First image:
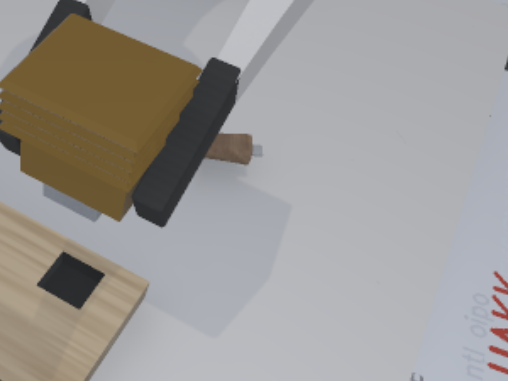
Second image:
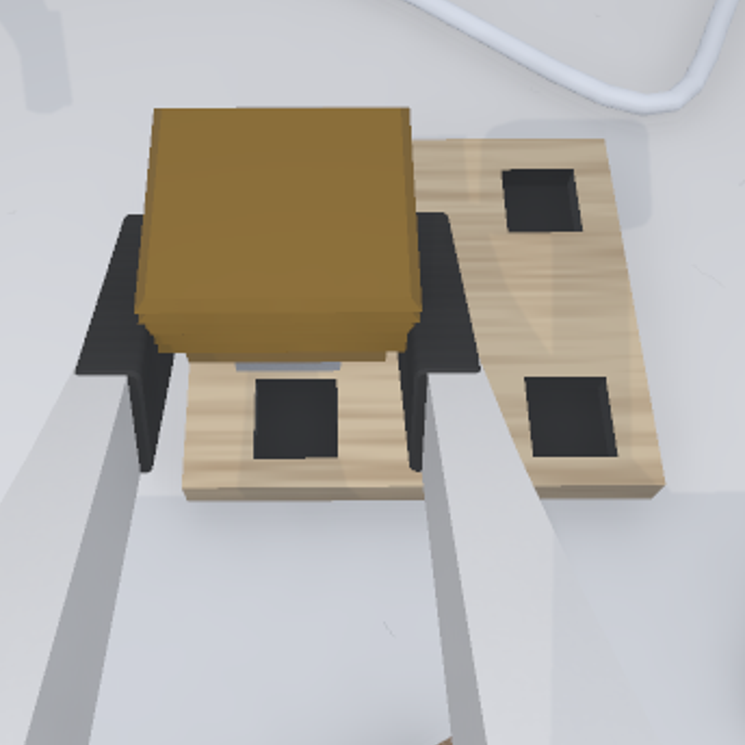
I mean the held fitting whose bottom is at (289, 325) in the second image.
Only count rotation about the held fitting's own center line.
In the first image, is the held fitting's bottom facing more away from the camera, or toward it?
away
